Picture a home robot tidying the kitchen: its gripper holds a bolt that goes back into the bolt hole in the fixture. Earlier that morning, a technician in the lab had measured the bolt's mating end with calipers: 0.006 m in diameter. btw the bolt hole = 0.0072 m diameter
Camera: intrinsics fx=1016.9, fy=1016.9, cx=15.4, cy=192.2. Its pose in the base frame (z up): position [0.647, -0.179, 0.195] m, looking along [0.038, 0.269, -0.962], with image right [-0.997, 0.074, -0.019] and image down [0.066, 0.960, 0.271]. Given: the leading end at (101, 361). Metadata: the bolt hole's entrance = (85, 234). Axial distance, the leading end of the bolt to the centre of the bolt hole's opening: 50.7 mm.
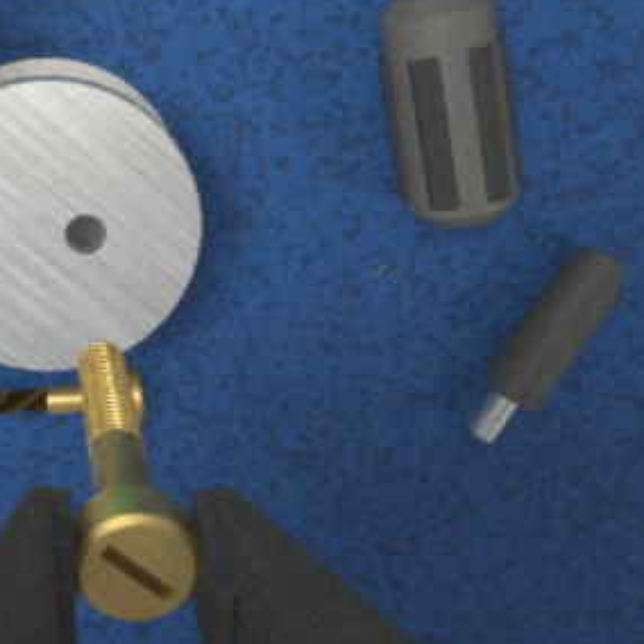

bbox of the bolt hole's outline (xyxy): [64, 214, 106, 254]
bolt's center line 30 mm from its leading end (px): (126, 508)
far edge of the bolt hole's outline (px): (88, 253)
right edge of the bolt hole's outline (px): (106, 231)
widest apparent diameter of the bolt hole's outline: 42 px
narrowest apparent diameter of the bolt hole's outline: 39 px
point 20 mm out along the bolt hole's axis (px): (91, 274)
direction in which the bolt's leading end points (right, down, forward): [0.00, -0.32, 0.95]
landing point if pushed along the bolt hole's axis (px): (83, 235)
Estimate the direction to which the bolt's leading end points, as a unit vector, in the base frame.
[0.02, -0.05, -1.00]
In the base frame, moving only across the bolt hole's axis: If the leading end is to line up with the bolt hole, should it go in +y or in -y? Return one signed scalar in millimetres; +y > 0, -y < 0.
0
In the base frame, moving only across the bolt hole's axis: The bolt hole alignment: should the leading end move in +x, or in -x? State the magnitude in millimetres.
0 mm
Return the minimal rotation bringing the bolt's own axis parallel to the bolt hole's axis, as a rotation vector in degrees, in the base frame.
[3, 1, 0]
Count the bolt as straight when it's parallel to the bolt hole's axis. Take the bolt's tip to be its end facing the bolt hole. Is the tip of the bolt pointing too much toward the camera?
Yes
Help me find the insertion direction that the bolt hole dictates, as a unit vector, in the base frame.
[0.00, 0.00, -1.00]
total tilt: 3°
